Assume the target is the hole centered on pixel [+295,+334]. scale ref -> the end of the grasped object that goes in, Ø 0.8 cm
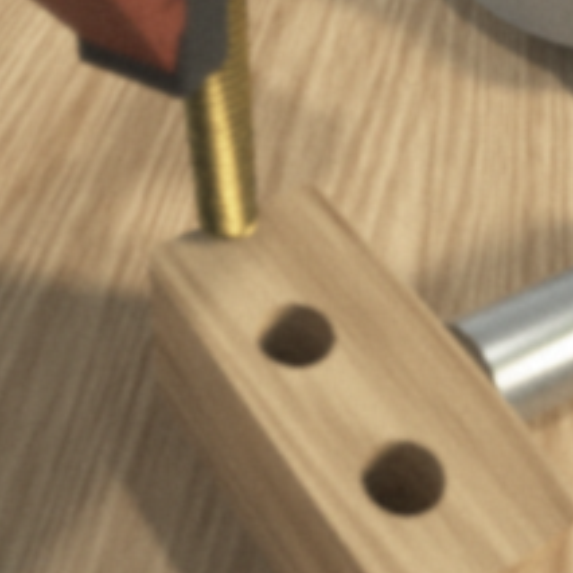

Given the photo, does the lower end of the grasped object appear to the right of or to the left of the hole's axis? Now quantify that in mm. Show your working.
Bottom at (227, 219), hole at (295, 334)
Gap along the axis ≈ 1.2 mm
Pushed straight in, it lands at (227, 226)
Its miss has a component of 75.8 px left
Scale that way ≈ 8.15 px/mm
Offset = 75.8 / 8.15 = 9.3 mm
Final answer: 9.3 mm left

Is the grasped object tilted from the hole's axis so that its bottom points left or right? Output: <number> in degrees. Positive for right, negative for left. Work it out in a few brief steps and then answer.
Bottom at (227, 219)
20 mm back along its center line: (217, 101)
If it were straight, that would be at (231, 98)
The difference has a component of 13.1 px left
At about 8.97 px/mm, that's 13.1 / 8.97 = 1.5 mm
Its top leans asin(1.5 / 20) = 4° that way, so its bottom points right
Final answer: 4

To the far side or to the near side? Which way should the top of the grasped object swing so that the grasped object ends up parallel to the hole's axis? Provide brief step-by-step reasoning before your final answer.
If it were straight, the grasped object would be seen about 43° from end-on
It's seen about 42° from end-on
Its top leans 43 - 42 = 1° to the near side, so its bottom points to the far side
Final answer: far side

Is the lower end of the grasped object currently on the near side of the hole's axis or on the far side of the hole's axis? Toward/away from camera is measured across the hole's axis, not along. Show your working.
Bottom at (227, 219), hole at (295, 334)
Gap along the axis ≈ 1.2 mm
Pushed straight in, it lands at (227, 226)
Its miss has a component of 102.9 px to the far side
Scale that way ≈ 6.24 px/mm
Offset = 102.9 / 6.24 = 16.5 mm
Final answer: far side

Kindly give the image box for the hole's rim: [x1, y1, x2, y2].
[254, 303, 335, 368]

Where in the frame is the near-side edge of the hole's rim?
(293, 368)

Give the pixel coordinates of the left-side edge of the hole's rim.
(254, 331)

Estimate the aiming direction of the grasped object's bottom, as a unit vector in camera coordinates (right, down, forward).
[0.08, 0.51, 0.85]

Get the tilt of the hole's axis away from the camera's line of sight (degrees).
37

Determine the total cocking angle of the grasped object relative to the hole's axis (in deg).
4

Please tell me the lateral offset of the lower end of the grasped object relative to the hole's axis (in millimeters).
18.9
